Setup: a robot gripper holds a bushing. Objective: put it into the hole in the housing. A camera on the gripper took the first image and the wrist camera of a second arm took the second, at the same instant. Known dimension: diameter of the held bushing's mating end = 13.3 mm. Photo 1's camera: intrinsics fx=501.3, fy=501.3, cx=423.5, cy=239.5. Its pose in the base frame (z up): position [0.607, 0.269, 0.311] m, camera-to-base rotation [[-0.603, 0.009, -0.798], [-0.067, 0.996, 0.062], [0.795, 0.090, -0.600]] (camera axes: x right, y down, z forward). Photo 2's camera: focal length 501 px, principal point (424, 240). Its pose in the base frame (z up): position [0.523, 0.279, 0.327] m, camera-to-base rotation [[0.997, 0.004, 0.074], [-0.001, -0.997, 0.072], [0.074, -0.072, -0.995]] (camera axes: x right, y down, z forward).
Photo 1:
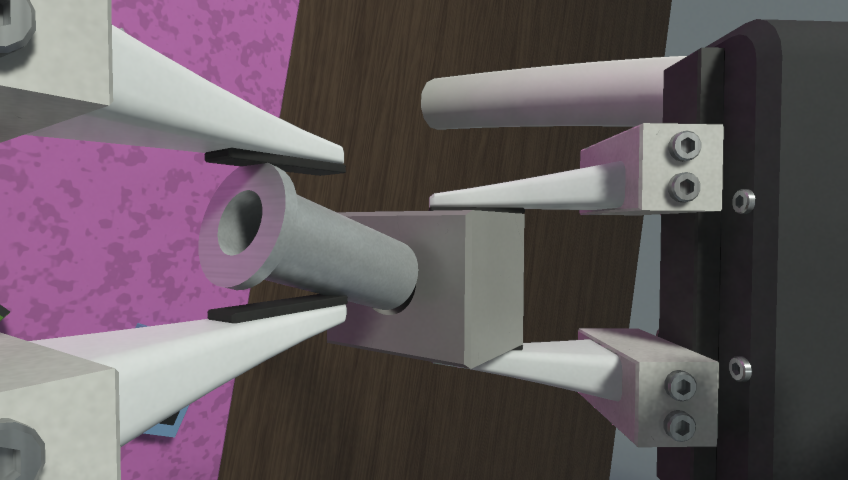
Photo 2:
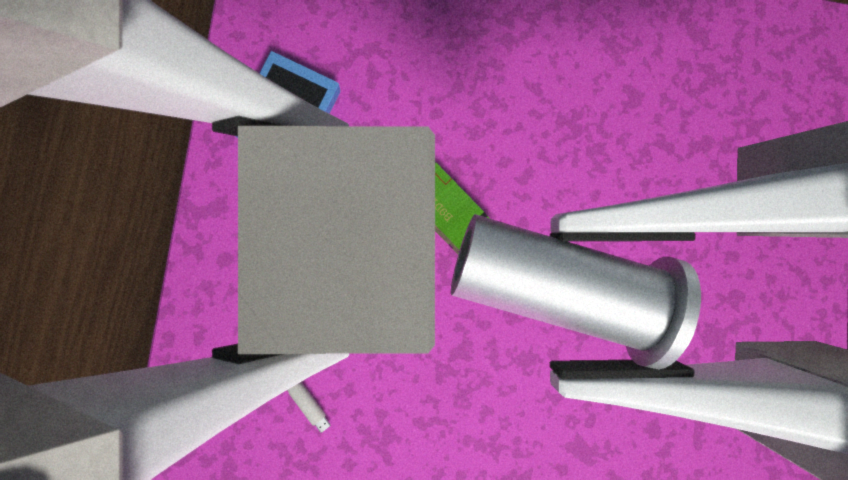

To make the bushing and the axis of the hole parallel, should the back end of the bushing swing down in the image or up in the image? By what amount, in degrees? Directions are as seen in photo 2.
up, 16 degrees
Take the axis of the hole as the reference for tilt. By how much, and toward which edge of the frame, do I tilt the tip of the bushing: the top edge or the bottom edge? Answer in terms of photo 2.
16° toward the bottom edge
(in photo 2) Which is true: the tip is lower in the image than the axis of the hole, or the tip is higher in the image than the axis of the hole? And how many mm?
lower, 1.5 mm
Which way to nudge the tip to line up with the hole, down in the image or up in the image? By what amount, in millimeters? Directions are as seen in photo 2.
up, 1.5 mm
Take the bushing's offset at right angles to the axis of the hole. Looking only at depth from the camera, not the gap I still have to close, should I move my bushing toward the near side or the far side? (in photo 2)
Toward the far side.
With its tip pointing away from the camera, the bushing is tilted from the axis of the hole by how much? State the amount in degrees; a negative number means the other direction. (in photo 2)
-1
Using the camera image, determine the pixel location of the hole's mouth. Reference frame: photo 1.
(386, 279)
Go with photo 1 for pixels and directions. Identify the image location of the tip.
(389, 275)
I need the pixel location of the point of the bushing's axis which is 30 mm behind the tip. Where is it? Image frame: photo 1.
(260, 229)
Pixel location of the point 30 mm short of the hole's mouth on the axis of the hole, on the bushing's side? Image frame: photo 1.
(264, 294)
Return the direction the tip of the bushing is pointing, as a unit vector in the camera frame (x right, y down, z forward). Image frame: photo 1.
[0.55, 0.27, 0.79]
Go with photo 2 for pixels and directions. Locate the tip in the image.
(462, 254)
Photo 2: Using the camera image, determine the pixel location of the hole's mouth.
(430, 245)
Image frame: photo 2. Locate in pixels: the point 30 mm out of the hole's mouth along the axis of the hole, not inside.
(610, 245)
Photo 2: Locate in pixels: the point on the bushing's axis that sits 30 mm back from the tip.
(643, 307)
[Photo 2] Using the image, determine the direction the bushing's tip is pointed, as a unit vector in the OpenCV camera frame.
[-0.96, -0.28, -0.03]
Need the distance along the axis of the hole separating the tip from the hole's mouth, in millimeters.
4.9 mm
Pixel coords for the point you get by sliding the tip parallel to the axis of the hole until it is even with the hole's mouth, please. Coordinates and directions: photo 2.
(431, 254)
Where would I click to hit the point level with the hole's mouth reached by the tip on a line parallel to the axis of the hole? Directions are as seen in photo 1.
(404, 273)
